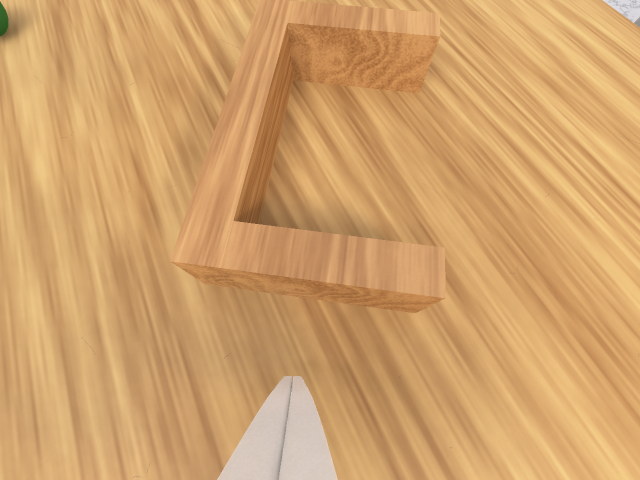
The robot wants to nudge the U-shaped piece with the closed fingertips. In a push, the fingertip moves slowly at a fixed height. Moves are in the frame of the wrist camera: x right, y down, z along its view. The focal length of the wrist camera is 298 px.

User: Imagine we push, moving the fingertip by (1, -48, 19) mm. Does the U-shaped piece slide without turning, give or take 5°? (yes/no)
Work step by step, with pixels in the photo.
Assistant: The push goes from (293, 382) to (298, 250).
In the photo, it goes mostly up.
The center of mass is at (300, 136). Projected to the push's height, it's at (301, 142).
The push's line passes through the center of mass.
Pushing up, through the center of mass, slides it with almost no turn.
Answer: yes

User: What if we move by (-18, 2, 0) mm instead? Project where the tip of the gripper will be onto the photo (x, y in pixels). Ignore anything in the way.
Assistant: (244, 386)

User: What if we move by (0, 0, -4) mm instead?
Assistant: (292, 387)
